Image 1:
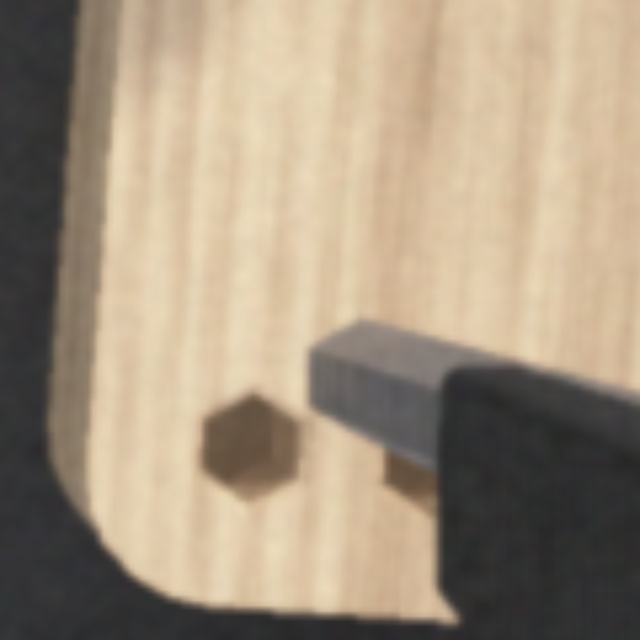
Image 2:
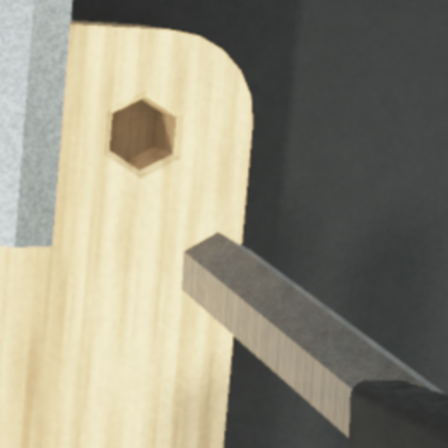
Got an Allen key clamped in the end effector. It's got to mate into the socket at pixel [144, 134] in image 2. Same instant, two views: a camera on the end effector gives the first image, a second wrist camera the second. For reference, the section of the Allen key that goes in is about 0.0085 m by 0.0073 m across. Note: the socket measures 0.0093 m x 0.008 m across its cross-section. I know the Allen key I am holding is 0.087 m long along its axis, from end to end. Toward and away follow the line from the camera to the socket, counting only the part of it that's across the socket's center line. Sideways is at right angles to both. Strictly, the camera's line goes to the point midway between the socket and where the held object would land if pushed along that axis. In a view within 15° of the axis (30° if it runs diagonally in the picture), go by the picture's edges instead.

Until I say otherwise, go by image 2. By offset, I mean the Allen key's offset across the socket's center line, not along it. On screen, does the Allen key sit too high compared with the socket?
No

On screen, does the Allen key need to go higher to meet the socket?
Yes

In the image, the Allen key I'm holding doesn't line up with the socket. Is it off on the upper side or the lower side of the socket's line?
lower

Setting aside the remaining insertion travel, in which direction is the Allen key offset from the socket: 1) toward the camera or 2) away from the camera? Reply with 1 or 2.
2

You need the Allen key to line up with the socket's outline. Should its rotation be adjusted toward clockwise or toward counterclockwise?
It should be adjusted toward clockwise.

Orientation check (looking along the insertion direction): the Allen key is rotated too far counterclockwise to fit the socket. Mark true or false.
True

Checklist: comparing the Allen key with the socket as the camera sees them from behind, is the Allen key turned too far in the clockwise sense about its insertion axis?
No

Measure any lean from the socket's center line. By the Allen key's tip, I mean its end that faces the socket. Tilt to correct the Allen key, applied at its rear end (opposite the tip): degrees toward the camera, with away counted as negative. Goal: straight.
4°

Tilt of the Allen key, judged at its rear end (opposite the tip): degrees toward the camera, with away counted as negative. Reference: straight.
-4°

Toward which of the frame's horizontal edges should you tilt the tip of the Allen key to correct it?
Toward the bottom edge

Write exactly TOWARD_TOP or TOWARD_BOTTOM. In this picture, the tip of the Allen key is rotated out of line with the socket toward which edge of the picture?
TOWARD_TOP

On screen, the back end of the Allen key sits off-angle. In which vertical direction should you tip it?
Up
